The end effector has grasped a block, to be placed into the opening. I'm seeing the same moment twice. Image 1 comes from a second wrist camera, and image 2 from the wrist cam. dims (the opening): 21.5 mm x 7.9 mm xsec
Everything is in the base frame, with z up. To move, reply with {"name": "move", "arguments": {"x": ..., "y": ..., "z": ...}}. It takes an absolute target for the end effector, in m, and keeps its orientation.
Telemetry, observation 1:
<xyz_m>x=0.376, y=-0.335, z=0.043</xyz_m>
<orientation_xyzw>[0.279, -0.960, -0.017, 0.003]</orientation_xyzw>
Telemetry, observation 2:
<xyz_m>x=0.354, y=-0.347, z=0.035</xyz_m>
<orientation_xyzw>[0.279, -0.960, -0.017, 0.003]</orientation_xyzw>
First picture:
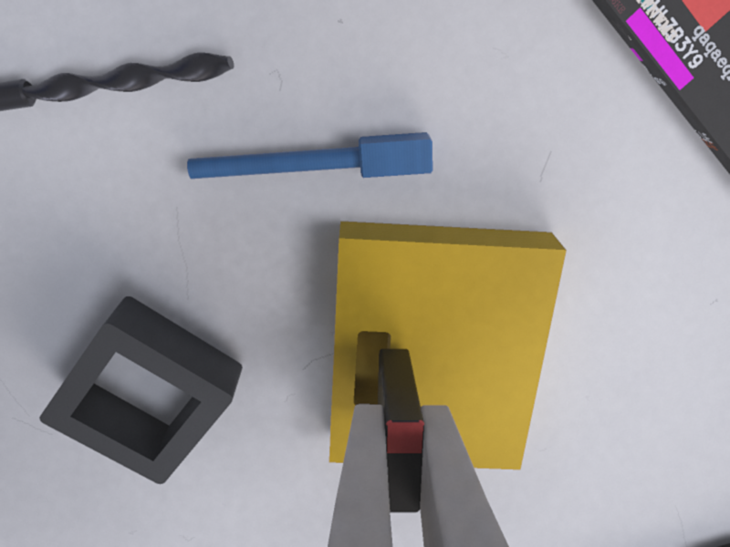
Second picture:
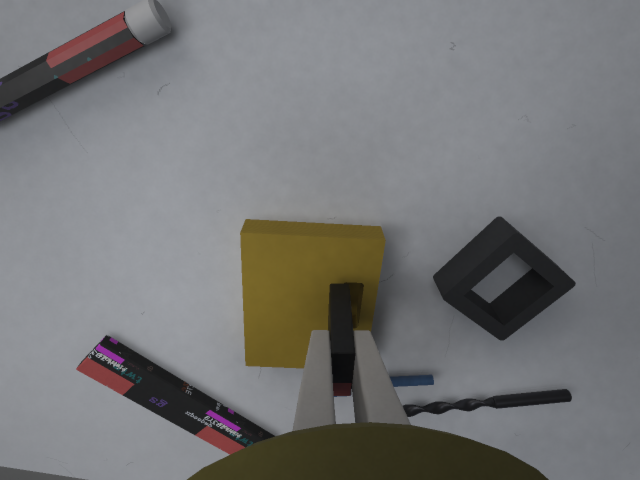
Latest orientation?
[0.279, -0.960, -0.017, 0.003]
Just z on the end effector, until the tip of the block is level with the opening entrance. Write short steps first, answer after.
Now at x=0.354, y=-0.347, z=0.035
Move by x=0.000, y=0.000, z=-0.003
x: 0.354 + 0.000 = 0.354
y: -0.347 + 0.000 = -0.347
z: 0.035 - 0.003 = 0.032
Answer: {"name": "move", "arguments": {"x": 0.354, "y": -0.347, "z": 0.032}}
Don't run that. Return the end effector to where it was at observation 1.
{"name": "move", "arguments": {"x": 0.376, "y": -0.335, "z": 0.043}}
